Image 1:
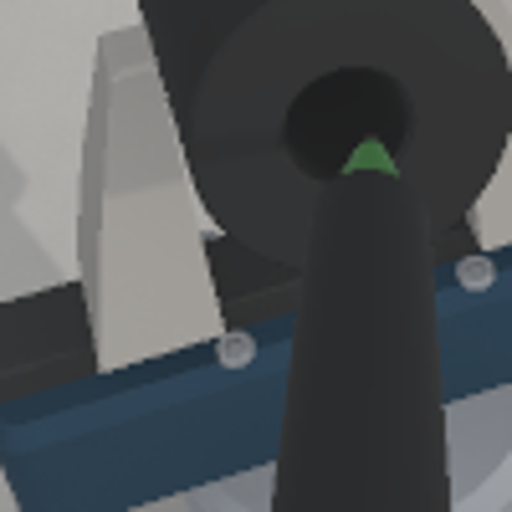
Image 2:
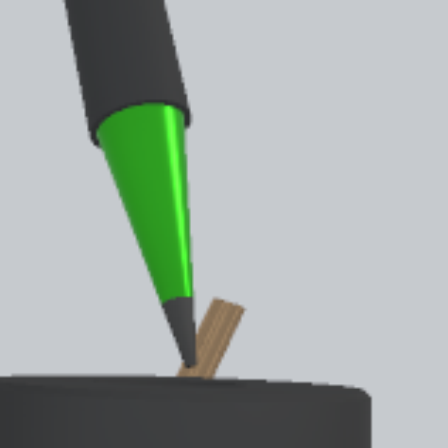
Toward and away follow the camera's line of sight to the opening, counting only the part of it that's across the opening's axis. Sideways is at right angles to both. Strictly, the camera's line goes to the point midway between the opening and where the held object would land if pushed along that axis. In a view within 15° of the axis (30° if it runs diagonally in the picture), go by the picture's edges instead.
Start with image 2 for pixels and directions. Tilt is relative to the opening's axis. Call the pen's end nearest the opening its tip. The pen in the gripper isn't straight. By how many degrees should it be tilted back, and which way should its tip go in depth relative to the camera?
15°, tip away from the camera
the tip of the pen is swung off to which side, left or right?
right
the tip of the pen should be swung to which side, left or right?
left
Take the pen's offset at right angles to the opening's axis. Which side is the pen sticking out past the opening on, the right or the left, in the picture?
right
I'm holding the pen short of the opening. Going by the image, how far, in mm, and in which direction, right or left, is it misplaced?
2 mm, right
